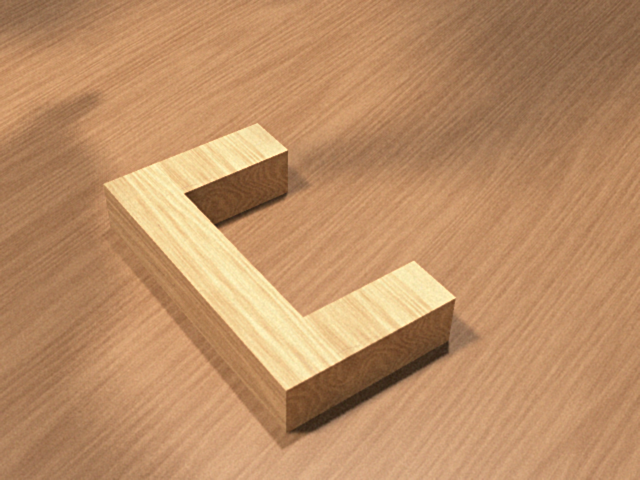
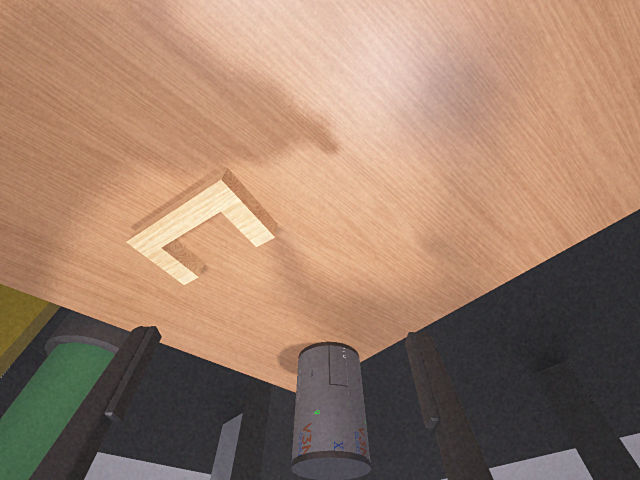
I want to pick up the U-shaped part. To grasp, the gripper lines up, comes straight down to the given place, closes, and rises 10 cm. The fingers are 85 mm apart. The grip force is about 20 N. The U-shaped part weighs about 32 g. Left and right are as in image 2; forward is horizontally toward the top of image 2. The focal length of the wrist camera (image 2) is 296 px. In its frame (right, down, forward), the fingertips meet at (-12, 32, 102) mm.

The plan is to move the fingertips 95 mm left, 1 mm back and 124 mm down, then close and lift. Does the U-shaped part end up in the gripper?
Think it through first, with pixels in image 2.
Open fingertips: (97, 170) and (224, 174)
Their height above the table: 5 mm
Way in: a finger hits the U-shaped part at (221, 179).
Answer: No.
